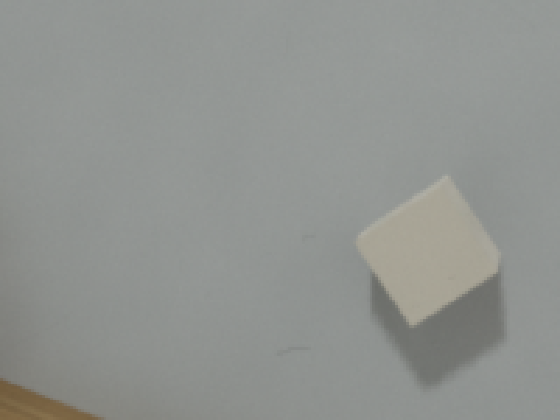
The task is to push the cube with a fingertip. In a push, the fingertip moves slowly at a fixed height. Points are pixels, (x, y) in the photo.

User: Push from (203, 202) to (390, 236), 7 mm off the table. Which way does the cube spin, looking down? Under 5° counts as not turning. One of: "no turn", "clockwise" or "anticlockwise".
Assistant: no turn
